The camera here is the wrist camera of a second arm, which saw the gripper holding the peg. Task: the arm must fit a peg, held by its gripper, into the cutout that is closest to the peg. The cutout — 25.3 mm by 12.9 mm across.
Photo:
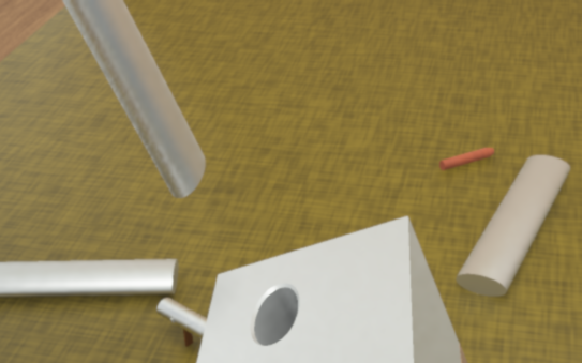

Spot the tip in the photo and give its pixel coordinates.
(187, 173)

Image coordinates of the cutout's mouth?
(275, 313)

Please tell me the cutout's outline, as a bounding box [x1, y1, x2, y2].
[253, 285, 296, 343]

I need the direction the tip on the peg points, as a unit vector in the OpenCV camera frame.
[0.36, 0.70, 0.61]

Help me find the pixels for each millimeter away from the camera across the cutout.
2.0

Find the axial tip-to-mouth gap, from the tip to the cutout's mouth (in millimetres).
41.7 mm

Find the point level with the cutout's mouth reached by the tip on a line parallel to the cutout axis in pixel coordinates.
(254, 294)

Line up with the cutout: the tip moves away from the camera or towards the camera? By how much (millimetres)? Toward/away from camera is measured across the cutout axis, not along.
towards, 13.7 mm

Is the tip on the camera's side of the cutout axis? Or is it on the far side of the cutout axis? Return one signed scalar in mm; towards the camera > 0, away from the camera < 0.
-13.7

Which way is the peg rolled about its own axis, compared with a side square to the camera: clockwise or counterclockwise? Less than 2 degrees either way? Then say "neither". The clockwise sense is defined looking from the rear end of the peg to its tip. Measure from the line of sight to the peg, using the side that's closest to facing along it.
clockwise

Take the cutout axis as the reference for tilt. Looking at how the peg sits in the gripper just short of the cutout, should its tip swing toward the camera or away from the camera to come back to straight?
Its tip should swing 4° toward the camera.

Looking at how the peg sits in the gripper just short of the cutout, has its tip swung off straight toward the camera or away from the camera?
Its tip has swung 4° away from the camera.

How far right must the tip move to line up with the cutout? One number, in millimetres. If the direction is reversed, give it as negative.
+2.5
